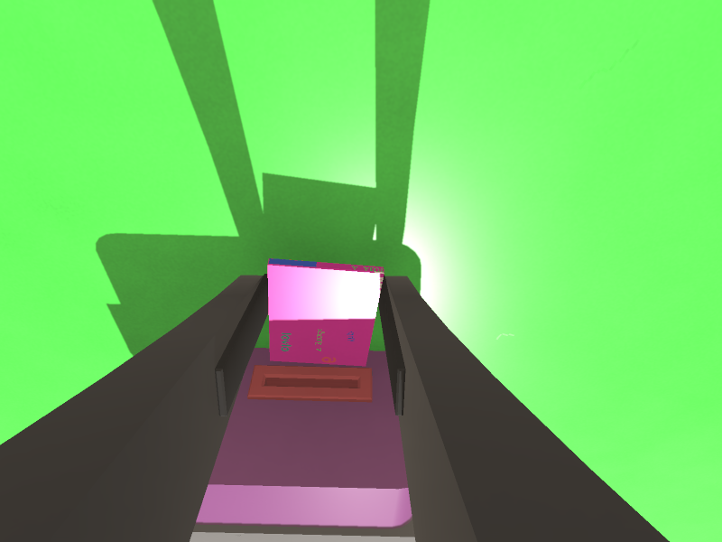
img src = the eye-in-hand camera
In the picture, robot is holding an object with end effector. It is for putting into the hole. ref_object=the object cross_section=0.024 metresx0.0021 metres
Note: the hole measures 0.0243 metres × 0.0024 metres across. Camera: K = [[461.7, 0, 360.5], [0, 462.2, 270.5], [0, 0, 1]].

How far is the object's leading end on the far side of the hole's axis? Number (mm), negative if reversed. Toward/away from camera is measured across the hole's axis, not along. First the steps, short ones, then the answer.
Leading end at (318, 360), hole at (311, 381)
Gap along the axis ≈ 7.4 mm
Pushed straight in, it lands at (319, 377)
Its miss has a component of 2.2 px further from the camera
Scale that way ≈ 3.19 px/mm
Offset = 2.2 / 3.19 = 0.7 mm
So: 0.7
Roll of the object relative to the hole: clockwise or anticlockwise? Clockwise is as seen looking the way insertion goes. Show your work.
Across its leading end, its midline runs from (270, 358) to (365, 363)
Matched to the hole, that would run from (270, 356) to (365, 364)
So it's rolled about 2° anticlockwise
So: anticlockwise
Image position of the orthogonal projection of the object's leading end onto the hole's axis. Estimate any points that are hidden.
(310, 363)
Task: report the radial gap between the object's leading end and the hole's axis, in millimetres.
2.2 mm
